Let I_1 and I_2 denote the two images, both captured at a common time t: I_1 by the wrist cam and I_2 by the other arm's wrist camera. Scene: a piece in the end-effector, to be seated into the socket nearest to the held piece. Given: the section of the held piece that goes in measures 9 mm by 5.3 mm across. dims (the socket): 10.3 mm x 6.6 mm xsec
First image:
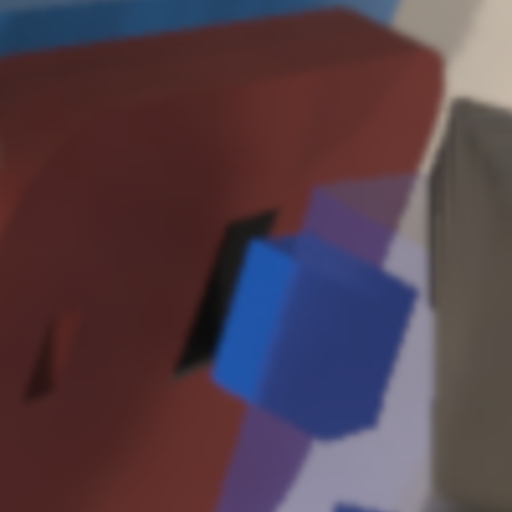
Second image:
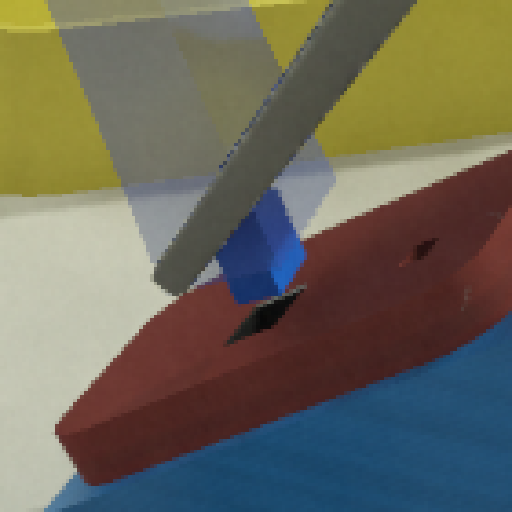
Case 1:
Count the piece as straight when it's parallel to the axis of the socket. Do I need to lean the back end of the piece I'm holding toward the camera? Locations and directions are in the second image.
No.
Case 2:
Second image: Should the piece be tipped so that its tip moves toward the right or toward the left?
Its tip should move toward the right.
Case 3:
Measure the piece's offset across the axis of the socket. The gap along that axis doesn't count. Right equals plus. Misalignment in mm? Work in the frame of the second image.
2.6 mm
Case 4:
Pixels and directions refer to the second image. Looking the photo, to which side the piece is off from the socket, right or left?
Right
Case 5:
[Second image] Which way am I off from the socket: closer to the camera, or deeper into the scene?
Closer to the camera.
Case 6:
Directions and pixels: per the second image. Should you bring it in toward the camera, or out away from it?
Out away from it
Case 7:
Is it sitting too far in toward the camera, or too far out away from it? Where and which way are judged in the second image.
Too far in toward the camera
